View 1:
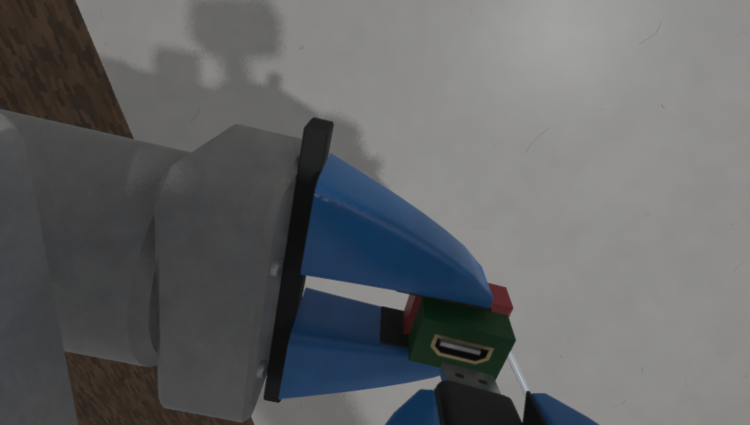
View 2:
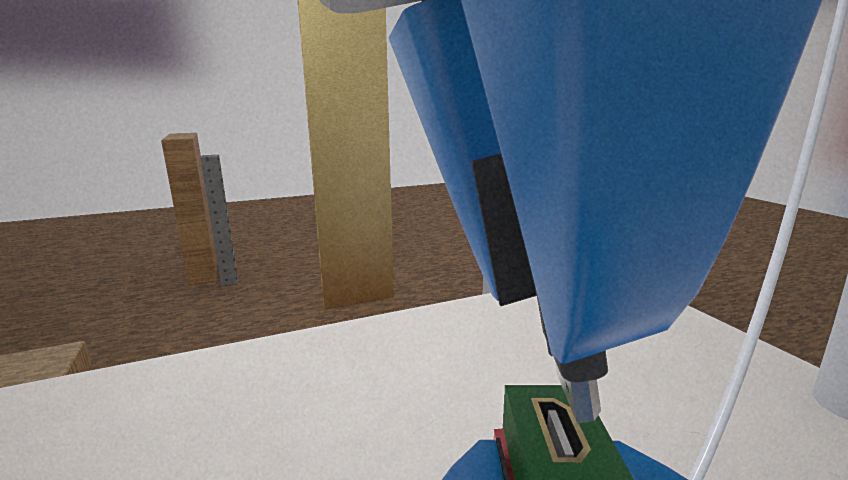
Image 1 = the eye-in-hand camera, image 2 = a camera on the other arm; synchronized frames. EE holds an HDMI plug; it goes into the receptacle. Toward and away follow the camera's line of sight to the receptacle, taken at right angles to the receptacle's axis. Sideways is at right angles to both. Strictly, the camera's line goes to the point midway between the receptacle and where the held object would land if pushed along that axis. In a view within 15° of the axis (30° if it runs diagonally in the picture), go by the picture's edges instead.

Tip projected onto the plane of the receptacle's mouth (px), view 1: x=462, y=360
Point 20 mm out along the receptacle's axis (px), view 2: x=570, y=323

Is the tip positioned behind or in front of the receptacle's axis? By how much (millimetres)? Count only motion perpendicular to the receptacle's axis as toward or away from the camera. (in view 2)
Behind, 2.7 mm

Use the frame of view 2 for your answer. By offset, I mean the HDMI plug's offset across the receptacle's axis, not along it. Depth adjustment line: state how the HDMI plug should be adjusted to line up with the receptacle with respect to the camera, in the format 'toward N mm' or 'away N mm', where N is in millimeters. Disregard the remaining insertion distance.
toward 2.7 mm
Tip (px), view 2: x=579, y=396

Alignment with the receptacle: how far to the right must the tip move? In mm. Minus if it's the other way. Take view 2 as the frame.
-2.6

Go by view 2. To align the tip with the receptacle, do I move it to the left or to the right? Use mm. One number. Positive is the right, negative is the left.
-2.6
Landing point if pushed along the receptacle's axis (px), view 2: x=576, y=420
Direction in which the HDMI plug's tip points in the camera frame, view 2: [0.22, 0.94, 0.25]

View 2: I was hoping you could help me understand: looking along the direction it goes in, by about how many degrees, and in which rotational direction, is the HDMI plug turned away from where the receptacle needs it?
2° clockwise

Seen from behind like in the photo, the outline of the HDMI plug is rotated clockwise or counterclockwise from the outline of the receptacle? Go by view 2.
clockwise
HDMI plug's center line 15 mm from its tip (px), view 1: x=477, y=417
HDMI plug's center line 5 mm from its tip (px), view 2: x=575, y=371
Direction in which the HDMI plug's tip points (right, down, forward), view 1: [0.03, -0.23, 0.97]
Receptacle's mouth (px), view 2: x=560, y=427
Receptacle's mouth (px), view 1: x=460, y=350
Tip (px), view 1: x=464, y=375

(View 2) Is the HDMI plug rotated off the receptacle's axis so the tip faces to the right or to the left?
Right
